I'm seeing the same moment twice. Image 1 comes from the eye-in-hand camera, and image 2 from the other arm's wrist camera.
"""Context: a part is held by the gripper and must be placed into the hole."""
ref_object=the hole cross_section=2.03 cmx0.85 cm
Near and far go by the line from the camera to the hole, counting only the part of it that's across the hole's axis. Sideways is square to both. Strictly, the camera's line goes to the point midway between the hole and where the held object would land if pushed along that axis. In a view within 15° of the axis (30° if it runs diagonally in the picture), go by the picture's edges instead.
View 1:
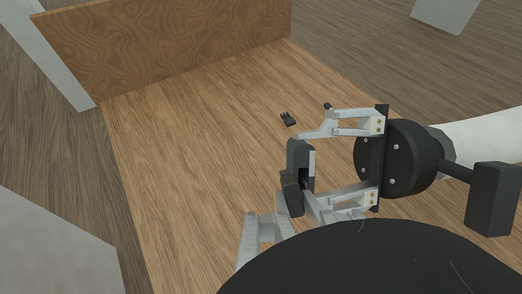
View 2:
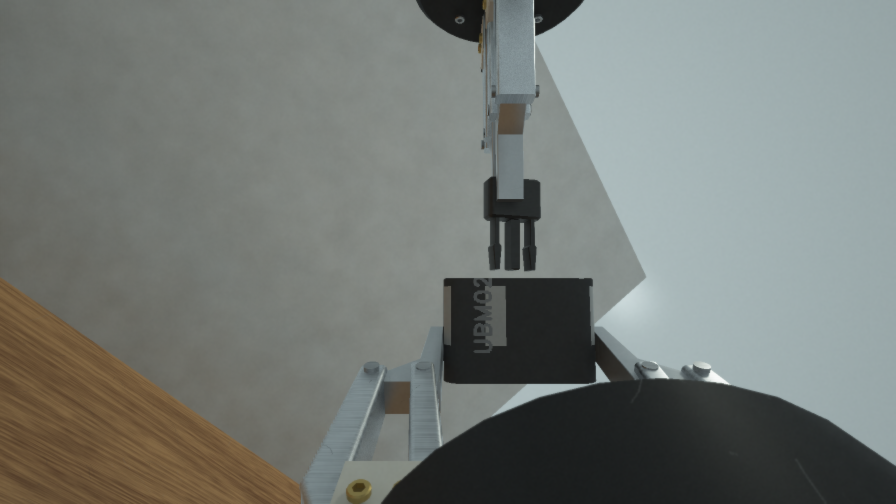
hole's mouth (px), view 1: (303, 180)
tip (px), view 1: (286, 180)
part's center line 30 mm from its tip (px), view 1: (292, 195)
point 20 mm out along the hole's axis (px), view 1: (309, 189)
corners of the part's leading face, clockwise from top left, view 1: (278, 170), (288, 168), (293, 189), (283, 191)
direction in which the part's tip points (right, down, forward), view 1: [-0.03, -0.19, 0.98]
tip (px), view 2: (512, 270)
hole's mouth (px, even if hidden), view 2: (513, 278)
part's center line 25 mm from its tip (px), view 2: (512, 211)
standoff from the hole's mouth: 4.0 mm
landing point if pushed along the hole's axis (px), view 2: (512, 279)
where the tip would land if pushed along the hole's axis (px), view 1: (285, 178)

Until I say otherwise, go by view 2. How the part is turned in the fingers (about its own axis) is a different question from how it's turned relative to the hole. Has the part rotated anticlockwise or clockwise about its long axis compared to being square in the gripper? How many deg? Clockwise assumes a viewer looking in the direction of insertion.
anticlockwise, 13 deg

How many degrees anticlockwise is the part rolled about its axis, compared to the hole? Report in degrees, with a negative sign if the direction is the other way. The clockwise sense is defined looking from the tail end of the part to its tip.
13

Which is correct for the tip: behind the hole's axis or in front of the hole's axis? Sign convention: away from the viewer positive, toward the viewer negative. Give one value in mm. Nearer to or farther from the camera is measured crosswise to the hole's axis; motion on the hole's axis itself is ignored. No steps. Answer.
14.3

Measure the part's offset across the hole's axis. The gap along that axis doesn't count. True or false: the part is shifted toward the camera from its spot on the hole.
False

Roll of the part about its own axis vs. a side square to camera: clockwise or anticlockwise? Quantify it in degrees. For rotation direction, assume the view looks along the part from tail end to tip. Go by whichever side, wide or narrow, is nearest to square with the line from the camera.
anticlockwise, 22 deg

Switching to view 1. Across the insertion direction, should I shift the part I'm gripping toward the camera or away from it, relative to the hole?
I should shift it away from the camera.

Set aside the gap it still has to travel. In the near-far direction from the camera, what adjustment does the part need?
Move it farther from the camera.
